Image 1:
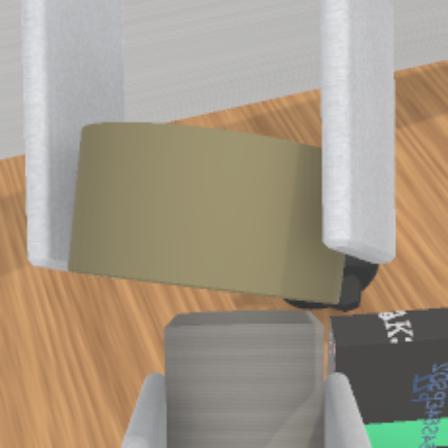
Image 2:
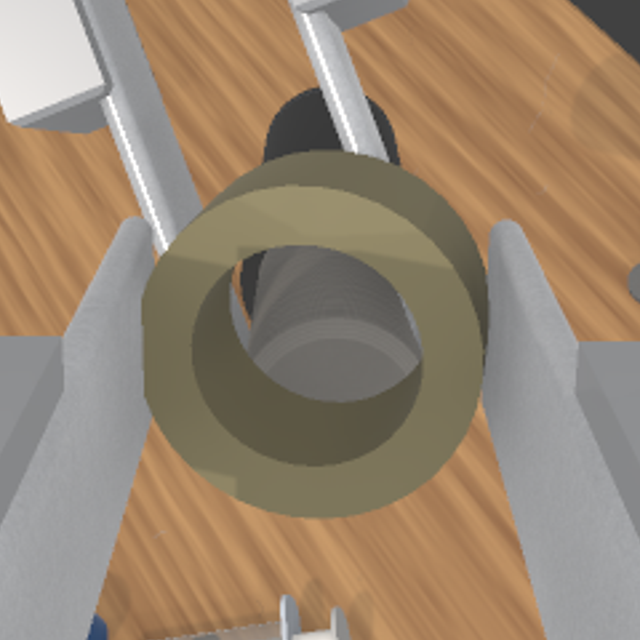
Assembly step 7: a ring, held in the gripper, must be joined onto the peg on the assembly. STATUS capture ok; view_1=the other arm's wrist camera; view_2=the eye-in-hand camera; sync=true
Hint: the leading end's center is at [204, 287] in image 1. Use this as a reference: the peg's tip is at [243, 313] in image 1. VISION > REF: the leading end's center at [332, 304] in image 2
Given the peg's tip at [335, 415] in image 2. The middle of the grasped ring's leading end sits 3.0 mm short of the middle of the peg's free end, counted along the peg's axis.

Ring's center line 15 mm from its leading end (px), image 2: [311, 346]
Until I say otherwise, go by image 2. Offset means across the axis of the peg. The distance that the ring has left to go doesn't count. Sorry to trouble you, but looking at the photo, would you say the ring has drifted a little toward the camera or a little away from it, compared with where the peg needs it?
toward
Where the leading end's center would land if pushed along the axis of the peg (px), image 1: [204, 309]
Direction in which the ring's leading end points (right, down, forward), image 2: [0.16, -0.28, 0.95]
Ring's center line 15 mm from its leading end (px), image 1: [216, 177]
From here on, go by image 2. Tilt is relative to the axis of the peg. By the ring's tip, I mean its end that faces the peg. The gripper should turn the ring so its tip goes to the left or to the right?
So the tip goes to the left.
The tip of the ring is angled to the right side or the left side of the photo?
It is angled to the right side.
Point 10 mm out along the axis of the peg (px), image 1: [242, 247]
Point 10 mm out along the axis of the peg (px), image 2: [336, 449]
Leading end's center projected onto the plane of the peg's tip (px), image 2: [332, 296]
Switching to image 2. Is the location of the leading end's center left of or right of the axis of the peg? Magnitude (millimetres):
Left, 0.2 mm
